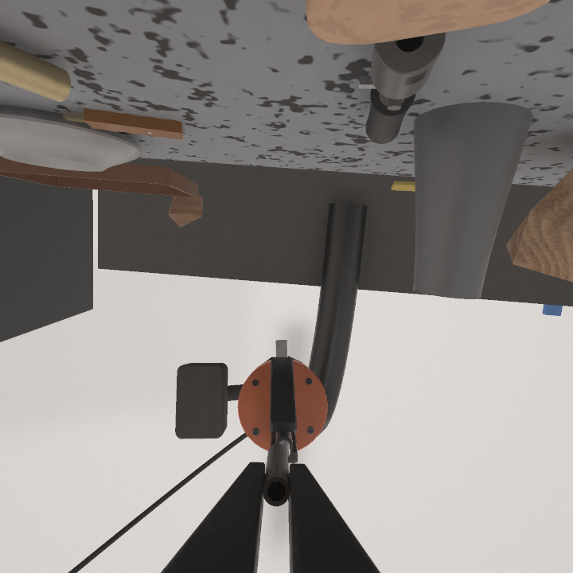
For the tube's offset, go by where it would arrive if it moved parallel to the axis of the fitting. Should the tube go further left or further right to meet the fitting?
right
